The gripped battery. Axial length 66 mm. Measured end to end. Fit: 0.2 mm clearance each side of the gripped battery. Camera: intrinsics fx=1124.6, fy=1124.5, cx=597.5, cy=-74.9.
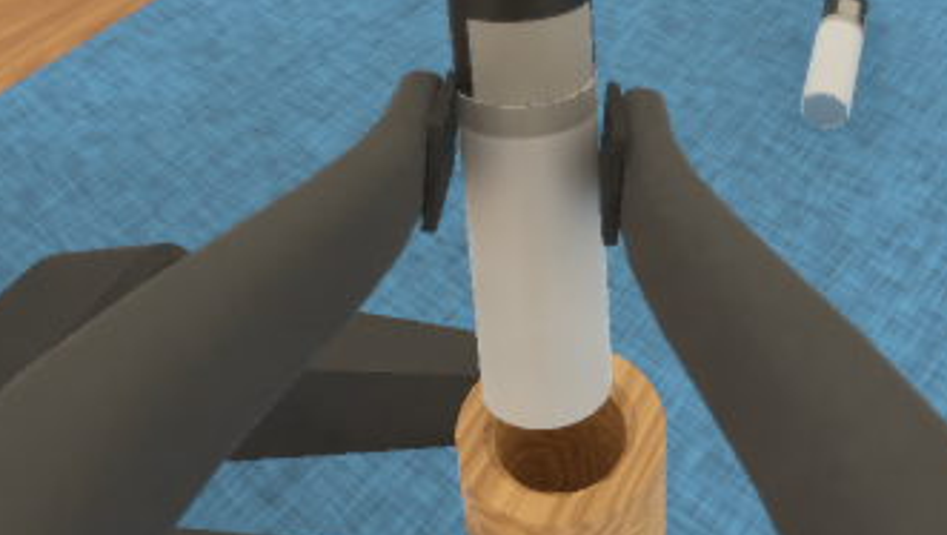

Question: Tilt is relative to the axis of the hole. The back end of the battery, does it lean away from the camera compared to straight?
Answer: Yes

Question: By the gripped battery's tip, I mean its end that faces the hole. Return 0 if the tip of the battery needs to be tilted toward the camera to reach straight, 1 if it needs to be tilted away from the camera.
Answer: 1

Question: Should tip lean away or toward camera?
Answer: away

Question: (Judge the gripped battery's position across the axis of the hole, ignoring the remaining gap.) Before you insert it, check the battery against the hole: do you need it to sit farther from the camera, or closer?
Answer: Closer

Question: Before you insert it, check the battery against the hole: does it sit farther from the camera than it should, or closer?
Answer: Farther

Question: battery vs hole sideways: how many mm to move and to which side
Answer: 1 mm, right

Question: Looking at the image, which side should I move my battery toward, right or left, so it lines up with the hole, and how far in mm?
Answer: Right, 1 mm

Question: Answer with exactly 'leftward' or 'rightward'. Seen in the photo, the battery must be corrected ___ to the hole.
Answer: rightward
